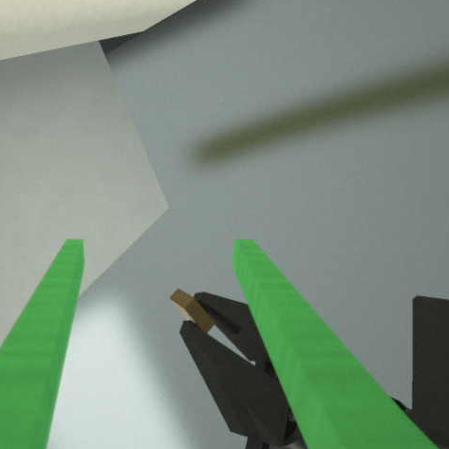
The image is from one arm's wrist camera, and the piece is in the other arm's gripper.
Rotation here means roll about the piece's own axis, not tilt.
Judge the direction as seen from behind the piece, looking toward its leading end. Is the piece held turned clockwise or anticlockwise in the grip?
anticlockwise

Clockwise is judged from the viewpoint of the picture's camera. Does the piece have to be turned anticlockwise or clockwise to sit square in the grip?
anticlockwise

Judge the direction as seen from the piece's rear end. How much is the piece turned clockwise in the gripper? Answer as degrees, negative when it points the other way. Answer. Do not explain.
-22

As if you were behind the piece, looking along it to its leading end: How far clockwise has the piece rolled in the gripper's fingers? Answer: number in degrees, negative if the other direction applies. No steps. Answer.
-22
